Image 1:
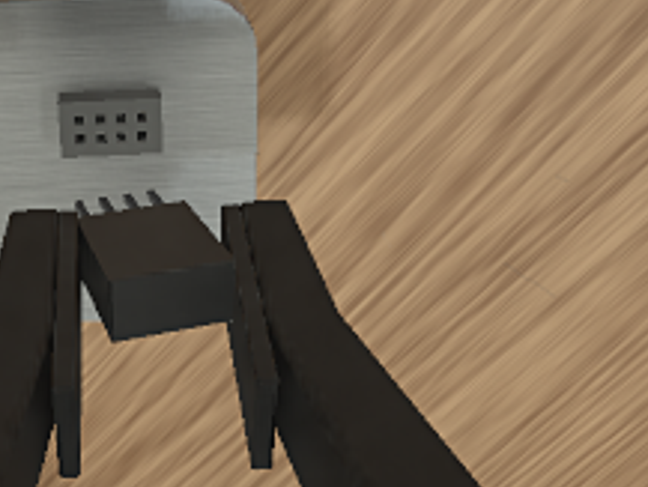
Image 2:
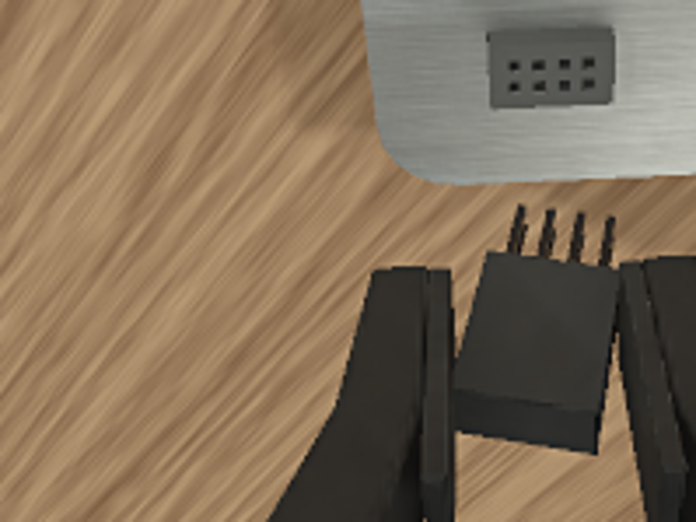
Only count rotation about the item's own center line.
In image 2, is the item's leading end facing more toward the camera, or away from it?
away
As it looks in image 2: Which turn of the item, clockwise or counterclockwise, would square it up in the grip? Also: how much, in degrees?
0.9 deg clockwise
